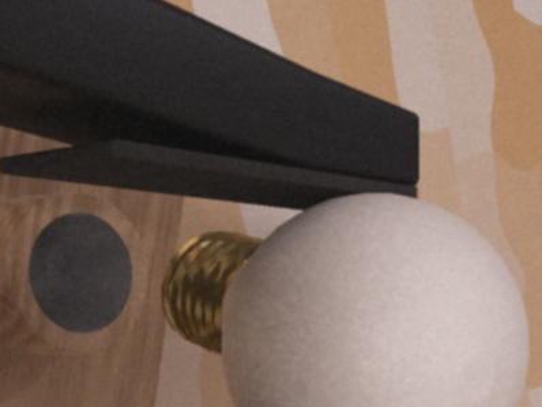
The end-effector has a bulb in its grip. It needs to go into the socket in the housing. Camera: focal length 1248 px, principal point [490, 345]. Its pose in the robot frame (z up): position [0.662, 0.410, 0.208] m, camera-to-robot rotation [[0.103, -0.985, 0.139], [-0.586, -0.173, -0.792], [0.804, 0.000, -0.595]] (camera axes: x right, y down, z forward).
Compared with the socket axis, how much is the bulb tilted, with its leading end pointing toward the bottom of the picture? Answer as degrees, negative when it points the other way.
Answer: -11
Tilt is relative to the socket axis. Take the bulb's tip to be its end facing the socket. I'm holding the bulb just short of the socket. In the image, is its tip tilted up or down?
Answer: Up
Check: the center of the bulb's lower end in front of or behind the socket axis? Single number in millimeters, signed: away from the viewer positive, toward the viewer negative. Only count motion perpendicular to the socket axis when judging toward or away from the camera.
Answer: +1.4
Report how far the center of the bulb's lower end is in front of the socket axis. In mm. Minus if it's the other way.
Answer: -1.4
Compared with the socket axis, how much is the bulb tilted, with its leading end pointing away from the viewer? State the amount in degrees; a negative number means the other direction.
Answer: +12
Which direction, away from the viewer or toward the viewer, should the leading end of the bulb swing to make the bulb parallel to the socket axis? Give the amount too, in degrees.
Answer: Toward, 12°
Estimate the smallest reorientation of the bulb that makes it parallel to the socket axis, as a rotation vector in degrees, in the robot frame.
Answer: [8, 14, 0]
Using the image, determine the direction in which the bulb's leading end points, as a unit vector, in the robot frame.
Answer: [0.24, -0.14, -0.96]
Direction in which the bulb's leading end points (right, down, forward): [-0.67, -0.21, 0.72]
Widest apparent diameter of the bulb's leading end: 110 px
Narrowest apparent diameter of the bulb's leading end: 95 px
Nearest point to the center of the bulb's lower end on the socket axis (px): [203, 266]
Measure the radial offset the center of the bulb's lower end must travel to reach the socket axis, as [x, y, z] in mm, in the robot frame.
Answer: [2.6, 2.1, 0.0]
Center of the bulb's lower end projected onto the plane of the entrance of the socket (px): [91, 292]
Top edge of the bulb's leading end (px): [215, 232]
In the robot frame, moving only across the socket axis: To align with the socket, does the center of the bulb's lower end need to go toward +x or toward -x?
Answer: +x
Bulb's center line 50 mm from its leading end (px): [441, 368]
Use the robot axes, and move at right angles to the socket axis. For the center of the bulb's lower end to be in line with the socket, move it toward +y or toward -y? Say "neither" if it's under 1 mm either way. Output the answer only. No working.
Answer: +y
